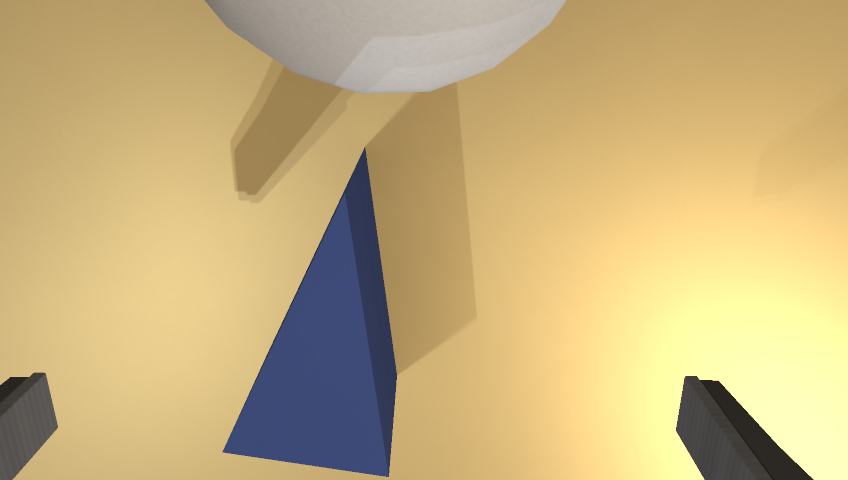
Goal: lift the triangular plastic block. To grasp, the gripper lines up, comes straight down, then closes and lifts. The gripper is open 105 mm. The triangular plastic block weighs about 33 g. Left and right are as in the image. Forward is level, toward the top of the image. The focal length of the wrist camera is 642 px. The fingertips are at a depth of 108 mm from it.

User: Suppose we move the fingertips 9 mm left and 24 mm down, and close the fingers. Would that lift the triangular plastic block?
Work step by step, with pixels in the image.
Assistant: Open fingertips: (72, 330) and (589, 332)
Their height above the table: 28 mm
Way in: clear.
The fingers overlap it by 10 mm from their tips.
Width at the pads: 21 mm
Once gripped, the pads press on it about 15° from head-on.
Weight: about 33 g
Center of mass: (331, 335), 6 mm horizontally from the middle of where it's gripped
The pads can hold that.
Answer: Yes

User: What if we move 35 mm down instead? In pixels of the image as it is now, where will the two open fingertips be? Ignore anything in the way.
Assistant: (140, 307) and (620, 309)
